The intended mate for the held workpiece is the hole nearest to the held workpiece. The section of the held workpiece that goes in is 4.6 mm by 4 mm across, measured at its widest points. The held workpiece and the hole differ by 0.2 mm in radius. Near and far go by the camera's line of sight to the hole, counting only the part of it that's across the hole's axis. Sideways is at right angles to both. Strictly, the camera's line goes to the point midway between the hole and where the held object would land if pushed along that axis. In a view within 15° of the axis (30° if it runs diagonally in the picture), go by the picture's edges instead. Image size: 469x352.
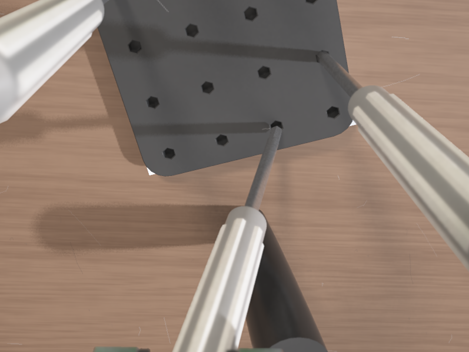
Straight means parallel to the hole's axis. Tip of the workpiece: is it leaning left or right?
Right.
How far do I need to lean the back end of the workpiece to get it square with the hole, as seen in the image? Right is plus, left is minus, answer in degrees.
16°
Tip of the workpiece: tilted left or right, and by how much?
Right by 16°
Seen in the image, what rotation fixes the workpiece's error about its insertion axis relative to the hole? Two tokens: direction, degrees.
anticlockwise 16
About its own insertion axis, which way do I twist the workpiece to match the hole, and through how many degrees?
Counterclockwise, through 16 degrees.
